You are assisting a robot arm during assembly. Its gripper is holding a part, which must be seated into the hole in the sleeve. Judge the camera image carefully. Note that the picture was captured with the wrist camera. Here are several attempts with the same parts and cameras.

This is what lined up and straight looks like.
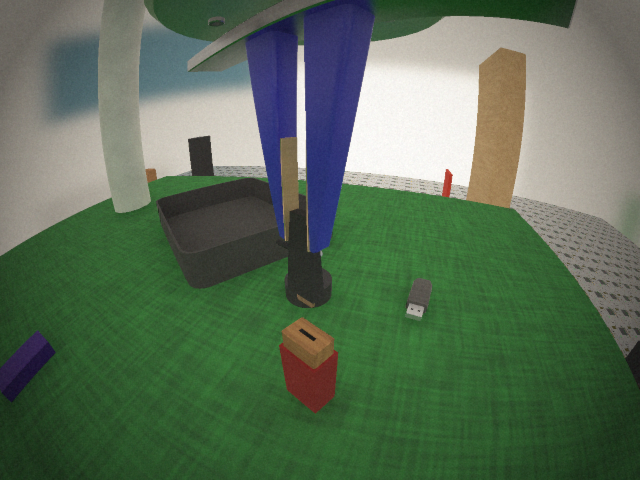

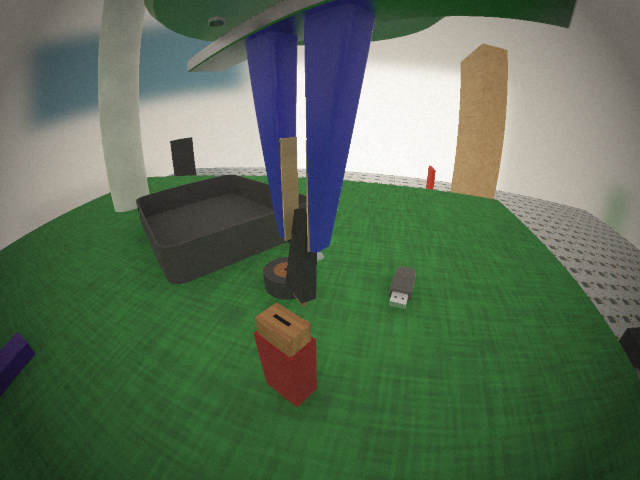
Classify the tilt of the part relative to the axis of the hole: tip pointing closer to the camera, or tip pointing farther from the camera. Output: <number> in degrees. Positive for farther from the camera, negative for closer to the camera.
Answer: 3
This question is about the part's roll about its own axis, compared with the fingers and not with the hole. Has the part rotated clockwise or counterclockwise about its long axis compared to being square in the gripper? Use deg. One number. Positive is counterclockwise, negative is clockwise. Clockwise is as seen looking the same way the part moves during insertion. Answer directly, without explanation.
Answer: -16
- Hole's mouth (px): (281, 320)
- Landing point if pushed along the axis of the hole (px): (300, 316)
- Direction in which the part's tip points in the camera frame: [-0.09, 0.87, 0.48]

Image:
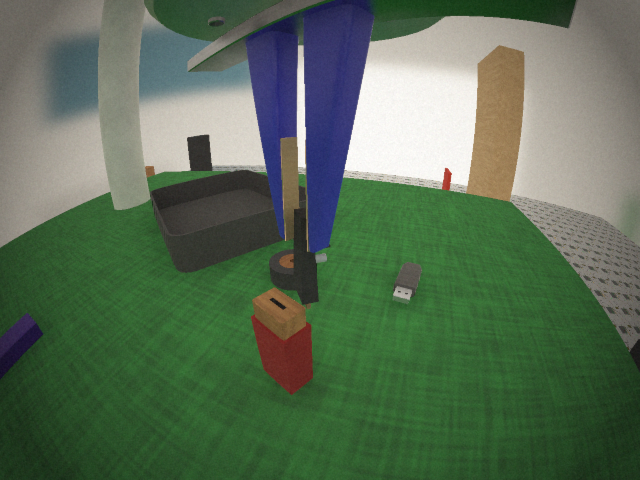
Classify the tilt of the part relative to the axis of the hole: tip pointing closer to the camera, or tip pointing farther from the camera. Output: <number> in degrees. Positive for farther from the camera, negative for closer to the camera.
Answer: 0
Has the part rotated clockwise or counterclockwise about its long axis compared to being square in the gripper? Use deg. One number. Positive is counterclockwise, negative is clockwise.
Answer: -29
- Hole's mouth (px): (277, 303)
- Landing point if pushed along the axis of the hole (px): (306, 310)
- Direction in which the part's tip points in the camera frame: [0.00, 0.89, 0.45]

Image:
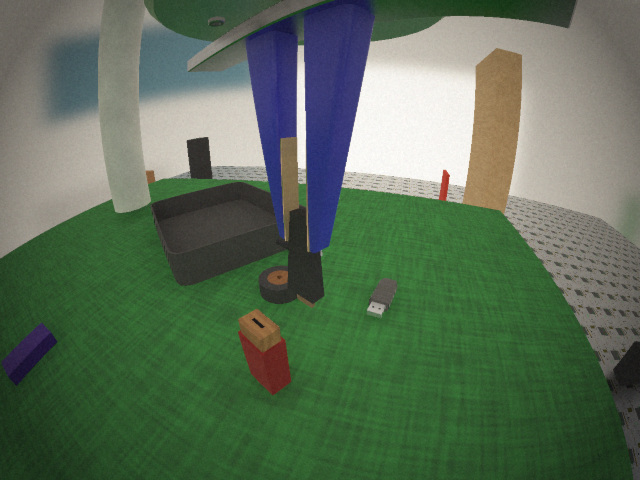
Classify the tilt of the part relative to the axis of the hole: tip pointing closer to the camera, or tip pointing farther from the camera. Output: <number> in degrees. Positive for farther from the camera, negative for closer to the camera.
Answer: 0
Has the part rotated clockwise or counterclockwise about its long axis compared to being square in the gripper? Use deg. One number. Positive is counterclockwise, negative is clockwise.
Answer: 0
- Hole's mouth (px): (258, 323)
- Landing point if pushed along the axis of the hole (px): (308, 349)
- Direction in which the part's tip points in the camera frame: [0.00, 0.89, 0.45]

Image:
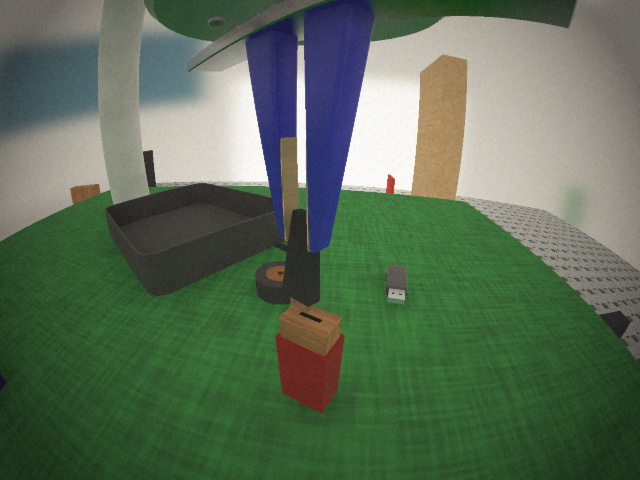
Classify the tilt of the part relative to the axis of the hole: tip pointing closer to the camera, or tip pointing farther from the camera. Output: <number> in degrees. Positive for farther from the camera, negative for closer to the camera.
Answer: -5
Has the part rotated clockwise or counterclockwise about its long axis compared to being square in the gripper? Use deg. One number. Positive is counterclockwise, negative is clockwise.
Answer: 2
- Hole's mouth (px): (310, 317)
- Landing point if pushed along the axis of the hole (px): (299, 312)
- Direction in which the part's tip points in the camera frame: [-0.08, 0.95, 0.31]

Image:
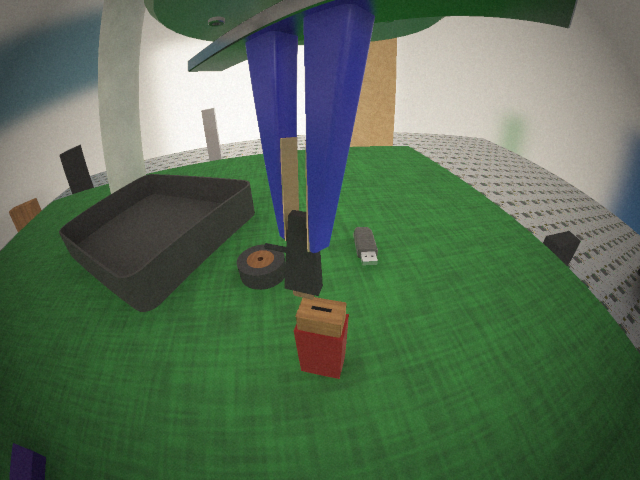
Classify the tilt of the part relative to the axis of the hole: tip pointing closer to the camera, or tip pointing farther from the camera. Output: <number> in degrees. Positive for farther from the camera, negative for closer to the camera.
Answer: -1
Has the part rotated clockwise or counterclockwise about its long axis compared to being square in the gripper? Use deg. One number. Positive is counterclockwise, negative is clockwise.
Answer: 27
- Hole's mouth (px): (321, 309)
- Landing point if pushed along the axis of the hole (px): (305, 315)
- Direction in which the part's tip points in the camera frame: [-0.03, 0.83, 0.56]

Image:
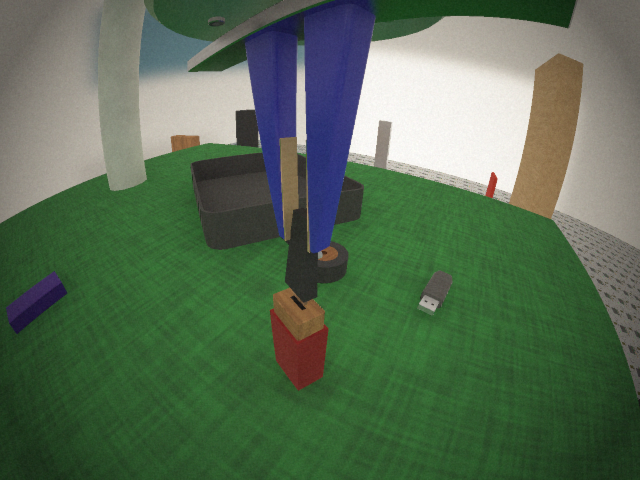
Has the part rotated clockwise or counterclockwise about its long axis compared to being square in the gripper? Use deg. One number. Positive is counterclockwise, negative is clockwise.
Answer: -11
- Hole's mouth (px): (297, 302)
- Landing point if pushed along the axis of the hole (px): (299, 305)
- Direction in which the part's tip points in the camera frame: [-0.09, 0.86, 0.51]
